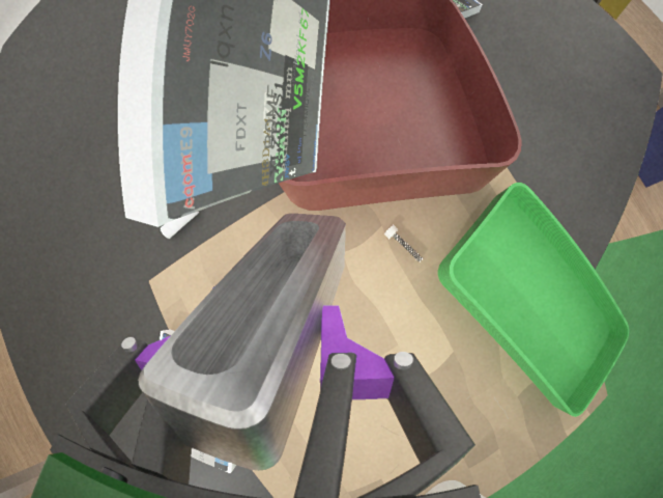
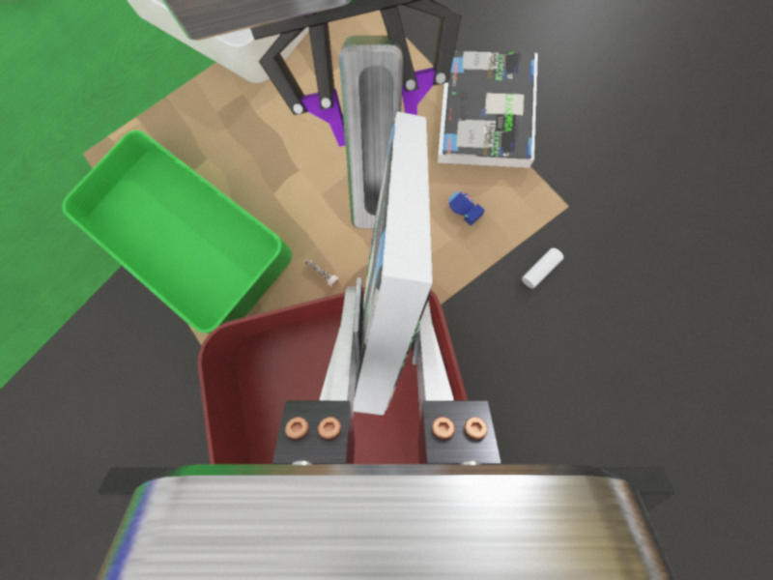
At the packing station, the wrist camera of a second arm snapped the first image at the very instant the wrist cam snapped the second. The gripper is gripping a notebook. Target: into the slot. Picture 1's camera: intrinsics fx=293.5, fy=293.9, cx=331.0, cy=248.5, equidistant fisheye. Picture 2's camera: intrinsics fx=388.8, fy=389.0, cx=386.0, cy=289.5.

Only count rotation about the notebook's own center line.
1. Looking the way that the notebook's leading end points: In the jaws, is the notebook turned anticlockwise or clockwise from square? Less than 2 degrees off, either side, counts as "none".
Clockwise
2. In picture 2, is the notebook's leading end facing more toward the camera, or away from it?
Away
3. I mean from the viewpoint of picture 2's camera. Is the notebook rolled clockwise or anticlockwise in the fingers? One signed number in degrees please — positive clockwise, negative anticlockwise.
10
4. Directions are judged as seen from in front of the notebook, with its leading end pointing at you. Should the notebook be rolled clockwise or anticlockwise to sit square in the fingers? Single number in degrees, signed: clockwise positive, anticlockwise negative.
10
